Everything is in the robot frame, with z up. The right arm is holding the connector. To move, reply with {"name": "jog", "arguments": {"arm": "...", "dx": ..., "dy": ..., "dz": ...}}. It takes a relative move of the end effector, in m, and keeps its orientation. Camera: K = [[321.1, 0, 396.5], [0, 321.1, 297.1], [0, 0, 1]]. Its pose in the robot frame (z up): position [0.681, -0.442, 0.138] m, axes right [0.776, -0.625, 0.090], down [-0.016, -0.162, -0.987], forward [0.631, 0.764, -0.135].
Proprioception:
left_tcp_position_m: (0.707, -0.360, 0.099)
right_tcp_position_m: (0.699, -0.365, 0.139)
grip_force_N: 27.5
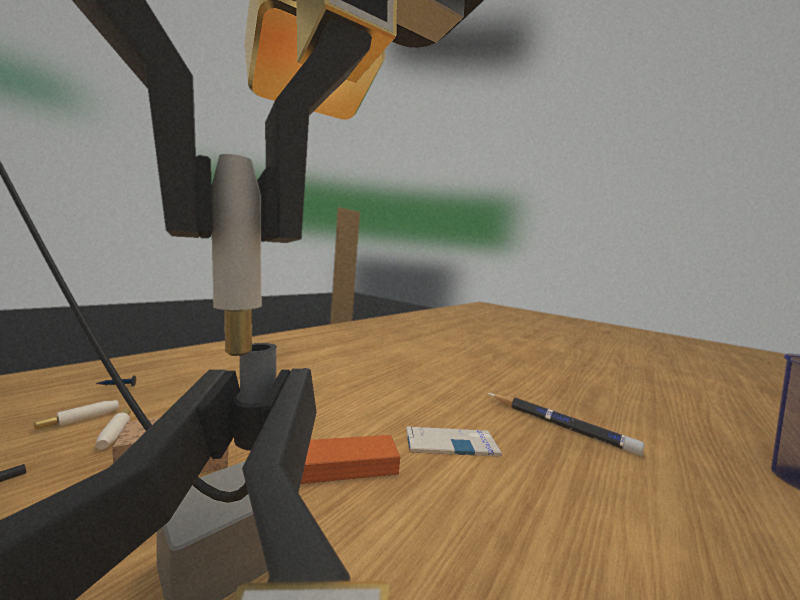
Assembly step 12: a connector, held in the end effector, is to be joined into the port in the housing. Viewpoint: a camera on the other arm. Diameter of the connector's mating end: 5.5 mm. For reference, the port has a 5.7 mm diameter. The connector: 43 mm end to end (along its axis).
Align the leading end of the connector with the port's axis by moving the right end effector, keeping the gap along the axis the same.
{"name": "jog", "arguments": {"arm": "right", "dx": 0.005, "dy": 0.003, "dz": 0.000}}
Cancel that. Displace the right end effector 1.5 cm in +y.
{"name": "jog", "arguments": {"arm": "right", "dx": 0.000, "dy": 0.015, "dz": 0.000}}
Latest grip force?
27.5 N
